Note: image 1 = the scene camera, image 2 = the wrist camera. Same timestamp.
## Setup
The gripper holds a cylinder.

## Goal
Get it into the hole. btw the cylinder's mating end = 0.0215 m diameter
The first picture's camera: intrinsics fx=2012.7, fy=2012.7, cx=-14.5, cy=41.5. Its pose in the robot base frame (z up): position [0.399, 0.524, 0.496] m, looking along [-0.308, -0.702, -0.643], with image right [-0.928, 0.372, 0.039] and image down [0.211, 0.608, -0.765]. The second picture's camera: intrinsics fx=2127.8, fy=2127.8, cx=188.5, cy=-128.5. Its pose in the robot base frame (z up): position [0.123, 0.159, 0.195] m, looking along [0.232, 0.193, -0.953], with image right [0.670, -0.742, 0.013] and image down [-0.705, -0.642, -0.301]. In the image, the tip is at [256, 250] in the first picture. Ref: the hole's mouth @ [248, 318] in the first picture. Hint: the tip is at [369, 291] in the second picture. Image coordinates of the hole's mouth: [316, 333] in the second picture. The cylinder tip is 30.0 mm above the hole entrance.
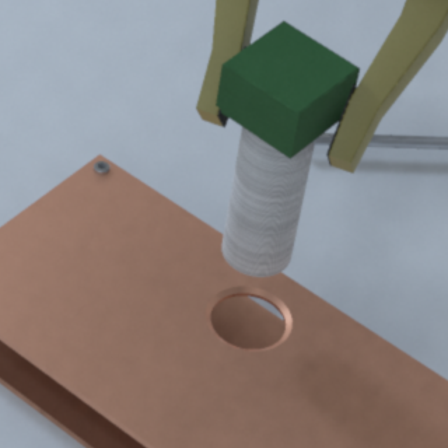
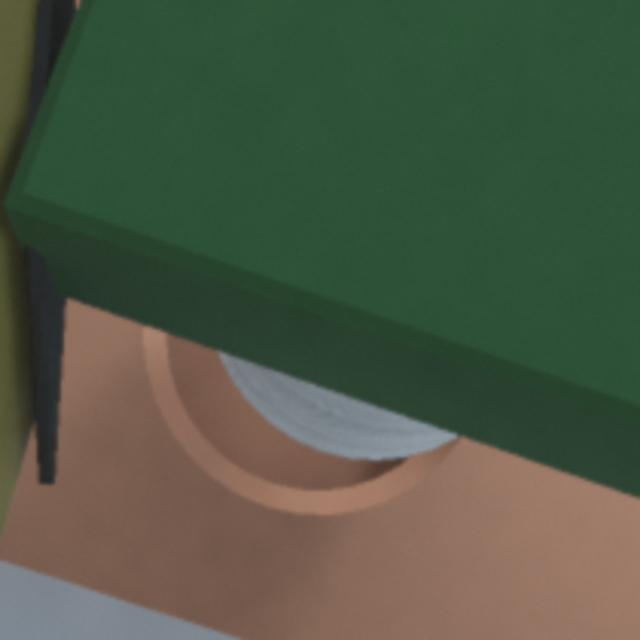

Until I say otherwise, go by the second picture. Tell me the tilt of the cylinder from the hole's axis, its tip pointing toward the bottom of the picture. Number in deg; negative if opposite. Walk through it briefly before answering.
Tip at [369, 291]
50 mm back along its center line: [460, 125]
If it were straight, that would be at [477, 161]
The difference has a component of 36.8 px toward the top of the picture
At about 22.68 px/mm, that's 36.8 / 22.68 = 1.6 mm
Its rear end leans asin(1.6 / 50) = 2° that way, so its tip points toward the bottom of the picture
Answer: 2
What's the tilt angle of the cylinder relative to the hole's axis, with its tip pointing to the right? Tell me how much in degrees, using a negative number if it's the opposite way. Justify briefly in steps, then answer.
Tip at [369, 291]
50 mm back along its center line: [460, 125]
If it were straight, that would be at [477, 161]
The difference has a component of 15.1 px to the left
At about 22.81 px/mm, that's 15.1 / 22.81 = 0.7 mm
Its rear end leans asin(0.7 / 50) = 1° that way, so its tip points to the right
Answer: 1
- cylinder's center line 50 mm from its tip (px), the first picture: [278, 134]
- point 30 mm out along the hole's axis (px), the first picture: [260, 252]
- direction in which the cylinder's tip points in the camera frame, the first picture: [-0.04, 0.74, 0.67]
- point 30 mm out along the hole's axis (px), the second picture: [348, 291]
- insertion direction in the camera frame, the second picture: [-0.01, 0.30, 0.95]
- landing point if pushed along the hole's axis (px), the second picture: [333, 334]
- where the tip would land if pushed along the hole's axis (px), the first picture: [244, 316]
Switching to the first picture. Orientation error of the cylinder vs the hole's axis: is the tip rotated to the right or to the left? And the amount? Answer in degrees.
0 deg
